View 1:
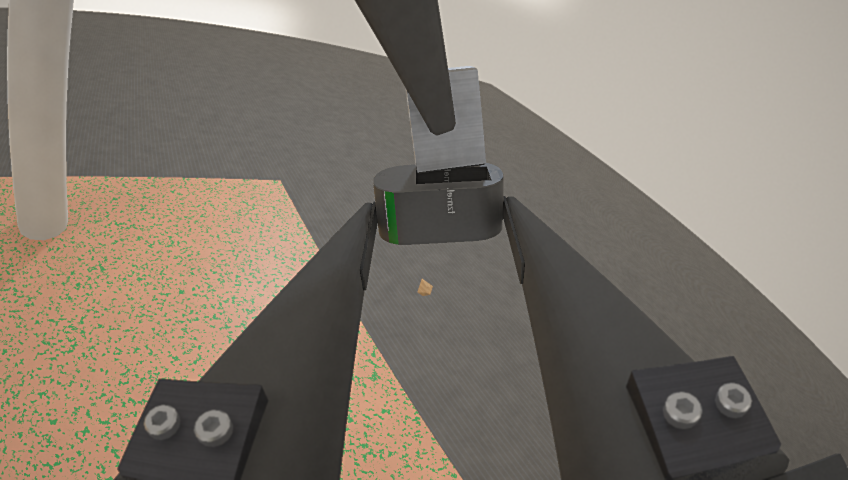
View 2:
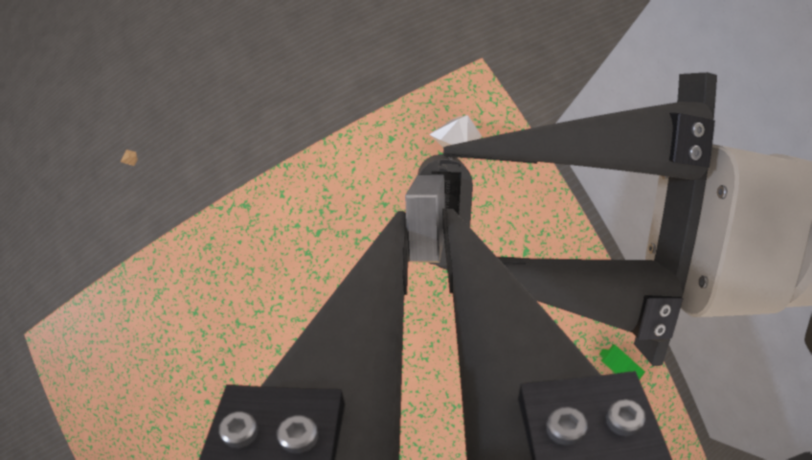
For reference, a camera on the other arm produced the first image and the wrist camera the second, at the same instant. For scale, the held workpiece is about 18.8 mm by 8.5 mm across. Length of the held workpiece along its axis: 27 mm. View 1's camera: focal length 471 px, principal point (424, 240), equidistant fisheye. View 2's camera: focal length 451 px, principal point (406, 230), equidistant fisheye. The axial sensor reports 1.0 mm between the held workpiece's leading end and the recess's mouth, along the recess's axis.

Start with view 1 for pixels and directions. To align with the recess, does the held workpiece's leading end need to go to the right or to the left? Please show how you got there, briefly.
Leading end at (450, 165), recess at (452, 174)
Gap along the axis ≈ 1.0 mm
Pushed straight in, it lands at (450, 168)
Its miss has a component of 2.4 px to the left
Scale that way ≈ 3.63 px/mm
Offset = 2.4 / 3.63 = 0.7 mm
=> right

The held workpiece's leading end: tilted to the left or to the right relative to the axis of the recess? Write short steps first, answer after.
Leading end at (450, 165)
10 mm back along its center line: (446, 130)
If it were straight, that would be at (448, 131)
The difference has a component of 2.5 px to the left
At about 3.69 px/mm, that's 2.5 / 3.69 = 0.7 mm
Its back end leans asin(0.7 / 10) = 4° that way, so its leading end points to the right
=> right

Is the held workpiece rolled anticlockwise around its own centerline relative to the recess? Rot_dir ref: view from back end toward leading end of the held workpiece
yes

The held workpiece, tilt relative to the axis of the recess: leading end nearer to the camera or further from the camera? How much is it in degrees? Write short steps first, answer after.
If it were straight, the held workpiece would be seen about 68° from end-on
It's seen about 74° from end-on
Its back end leans 74 - 68 = 6° further from the camera, so its leading end points nearer to the camera
=> 6° nearer

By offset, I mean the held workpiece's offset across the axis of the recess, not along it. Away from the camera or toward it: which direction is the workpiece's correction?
Toward the camera.

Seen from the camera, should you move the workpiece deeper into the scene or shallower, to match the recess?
Shallower

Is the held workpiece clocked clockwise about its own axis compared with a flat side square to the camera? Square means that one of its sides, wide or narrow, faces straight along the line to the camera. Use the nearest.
no
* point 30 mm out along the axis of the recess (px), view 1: (448, 65)
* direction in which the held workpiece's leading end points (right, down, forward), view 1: [0.12, 0.90, 0.42]
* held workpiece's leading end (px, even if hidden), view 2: (431, 203)
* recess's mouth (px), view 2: (445, 202)
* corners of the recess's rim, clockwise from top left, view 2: (431, 170), (461, 172), (458, 232), (428, 231)
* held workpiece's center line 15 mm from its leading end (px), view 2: (426, 217)
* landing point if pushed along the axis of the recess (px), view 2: (431, 202)

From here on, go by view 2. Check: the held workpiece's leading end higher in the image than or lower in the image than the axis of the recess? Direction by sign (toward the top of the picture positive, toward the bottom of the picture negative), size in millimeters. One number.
-0.3

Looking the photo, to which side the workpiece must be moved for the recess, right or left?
Right

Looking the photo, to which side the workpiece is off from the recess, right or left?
Left
